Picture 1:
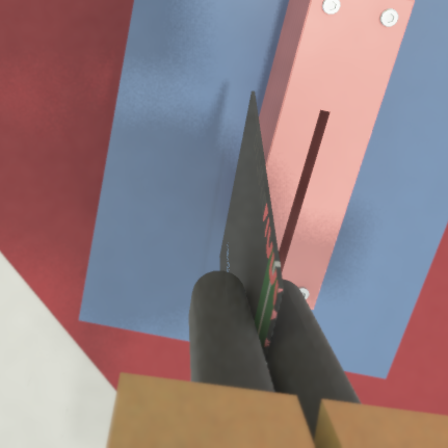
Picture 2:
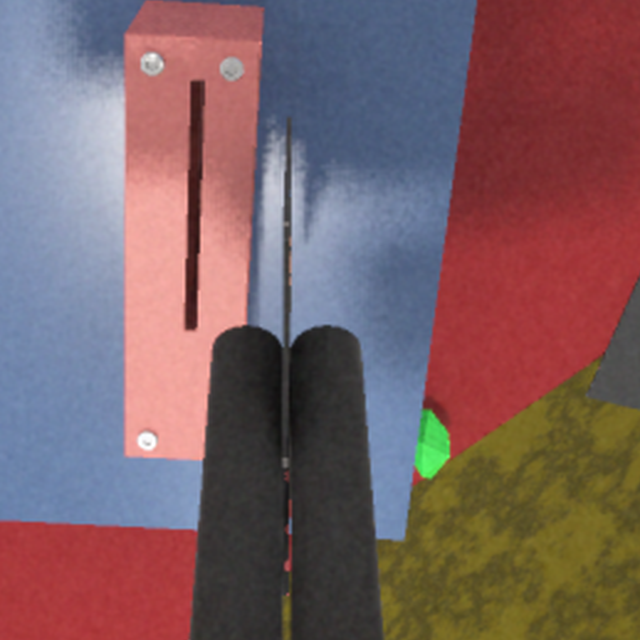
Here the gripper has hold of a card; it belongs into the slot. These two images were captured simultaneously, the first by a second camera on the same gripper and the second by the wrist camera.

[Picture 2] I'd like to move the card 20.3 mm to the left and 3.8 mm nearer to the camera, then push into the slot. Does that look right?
No. Tilt the card's back end 5° further from the camera, pivoting on its leading end. Twist it 4° clockwise, as seen from its back end. Then make that move, and guide it straight in.
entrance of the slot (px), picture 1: (298, 199)
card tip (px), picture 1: (236, 178)
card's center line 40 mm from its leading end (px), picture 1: (241, 260)
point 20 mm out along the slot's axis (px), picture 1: (307, 231)
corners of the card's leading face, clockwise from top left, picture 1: (250, 95), (253, 95), (223, 252), (220, 252)
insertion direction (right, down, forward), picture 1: [0.04, -0.39, 0.92]
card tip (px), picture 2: (288, 245)
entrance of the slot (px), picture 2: (194, 211)
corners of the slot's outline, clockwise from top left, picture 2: (190, 79), (205, 80), (196, 331), (183, 330)
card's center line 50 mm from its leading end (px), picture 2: (287, 333)
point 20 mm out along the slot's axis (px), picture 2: (186, 247)
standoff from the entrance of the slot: 4.7 mm
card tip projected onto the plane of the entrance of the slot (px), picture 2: (288, 237)
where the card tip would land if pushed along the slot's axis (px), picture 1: (235, 172)
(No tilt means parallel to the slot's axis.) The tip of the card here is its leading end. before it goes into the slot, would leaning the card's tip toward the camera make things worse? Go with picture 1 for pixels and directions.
yes
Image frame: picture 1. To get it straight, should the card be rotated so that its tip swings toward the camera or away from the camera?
Away from the camera
